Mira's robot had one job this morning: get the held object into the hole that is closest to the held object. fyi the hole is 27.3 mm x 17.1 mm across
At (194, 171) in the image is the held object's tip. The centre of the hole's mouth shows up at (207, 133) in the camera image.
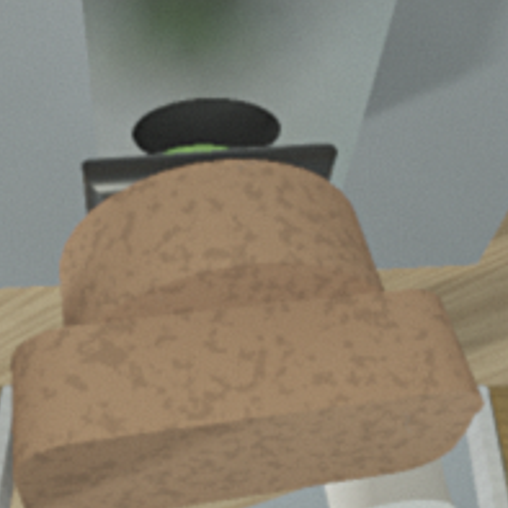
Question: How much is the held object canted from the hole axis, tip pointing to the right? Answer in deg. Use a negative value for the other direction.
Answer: -5
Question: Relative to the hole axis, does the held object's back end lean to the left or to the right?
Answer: right
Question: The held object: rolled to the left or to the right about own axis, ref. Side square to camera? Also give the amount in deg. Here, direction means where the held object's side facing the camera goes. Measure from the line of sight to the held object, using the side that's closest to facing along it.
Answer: right, 11°
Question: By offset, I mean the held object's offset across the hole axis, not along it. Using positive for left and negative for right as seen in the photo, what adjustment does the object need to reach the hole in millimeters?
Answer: -3 mm
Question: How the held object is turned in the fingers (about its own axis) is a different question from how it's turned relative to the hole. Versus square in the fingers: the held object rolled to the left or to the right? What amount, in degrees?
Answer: right, 6°
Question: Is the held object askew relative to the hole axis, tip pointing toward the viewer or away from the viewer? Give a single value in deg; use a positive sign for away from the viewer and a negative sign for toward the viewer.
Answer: 2
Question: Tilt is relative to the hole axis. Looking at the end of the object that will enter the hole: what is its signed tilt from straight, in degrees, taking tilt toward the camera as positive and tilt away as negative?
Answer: -2°
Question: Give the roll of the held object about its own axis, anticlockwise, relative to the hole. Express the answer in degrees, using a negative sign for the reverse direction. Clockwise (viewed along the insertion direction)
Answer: -1
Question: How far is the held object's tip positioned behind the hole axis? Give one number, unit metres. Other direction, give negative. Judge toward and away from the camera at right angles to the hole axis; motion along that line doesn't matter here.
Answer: -0.006
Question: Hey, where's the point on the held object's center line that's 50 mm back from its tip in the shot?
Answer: (255, 454)
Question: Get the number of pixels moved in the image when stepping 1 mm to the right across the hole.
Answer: 5.5
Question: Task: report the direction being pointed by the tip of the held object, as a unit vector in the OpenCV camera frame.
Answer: [-0.19, -0.79, 0.58]
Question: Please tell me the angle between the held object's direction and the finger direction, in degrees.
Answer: 11°
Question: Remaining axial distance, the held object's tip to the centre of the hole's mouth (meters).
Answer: 0.015 m
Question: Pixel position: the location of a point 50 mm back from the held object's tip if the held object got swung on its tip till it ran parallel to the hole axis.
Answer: (225, 463)
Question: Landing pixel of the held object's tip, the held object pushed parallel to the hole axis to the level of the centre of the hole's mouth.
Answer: (187, 109)
